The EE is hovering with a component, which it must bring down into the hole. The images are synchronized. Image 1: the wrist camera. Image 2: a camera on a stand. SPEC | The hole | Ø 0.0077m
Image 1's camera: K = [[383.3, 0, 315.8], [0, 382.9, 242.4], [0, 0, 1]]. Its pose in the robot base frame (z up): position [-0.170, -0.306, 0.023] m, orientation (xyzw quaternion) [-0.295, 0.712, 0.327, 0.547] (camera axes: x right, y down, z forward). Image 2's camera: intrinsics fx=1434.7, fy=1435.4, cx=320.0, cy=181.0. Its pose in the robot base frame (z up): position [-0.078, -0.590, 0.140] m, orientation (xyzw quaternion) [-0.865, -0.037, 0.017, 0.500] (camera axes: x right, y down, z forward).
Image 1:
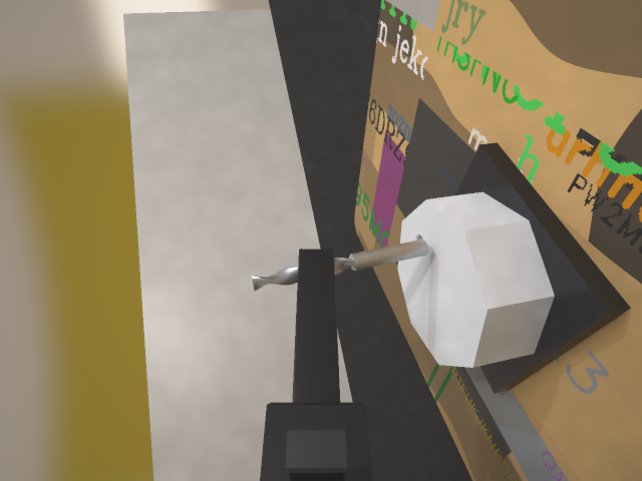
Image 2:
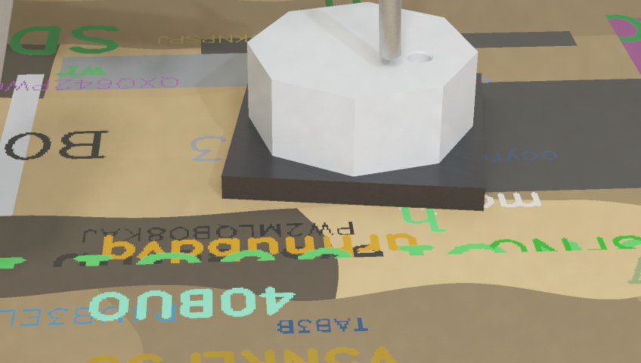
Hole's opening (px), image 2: [419, 56]
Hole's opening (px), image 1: [419, 243]
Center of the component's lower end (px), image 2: [390, 56]
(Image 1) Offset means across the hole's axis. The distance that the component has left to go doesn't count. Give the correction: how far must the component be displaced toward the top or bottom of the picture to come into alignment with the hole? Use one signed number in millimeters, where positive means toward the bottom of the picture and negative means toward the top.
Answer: -1.7 mm
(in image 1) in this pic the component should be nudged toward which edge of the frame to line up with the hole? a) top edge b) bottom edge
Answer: a
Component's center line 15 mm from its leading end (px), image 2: [389, 11]
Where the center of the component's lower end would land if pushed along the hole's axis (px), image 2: [389, 69]
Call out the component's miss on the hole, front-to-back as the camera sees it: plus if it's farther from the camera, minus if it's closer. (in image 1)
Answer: -13.8 mm
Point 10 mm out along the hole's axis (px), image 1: [399, 247]
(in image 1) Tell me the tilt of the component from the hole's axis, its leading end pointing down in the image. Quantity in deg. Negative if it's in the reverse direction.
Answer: -3
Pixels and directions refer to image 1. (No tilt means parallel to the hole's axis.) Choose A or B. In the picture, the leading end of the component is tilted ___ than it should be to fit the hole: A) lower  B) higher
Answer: B
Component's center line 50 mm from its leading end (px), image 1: [309, 271]
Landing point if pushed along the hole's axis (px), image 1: [434, 245]
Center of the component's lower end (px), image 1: [424, 247]
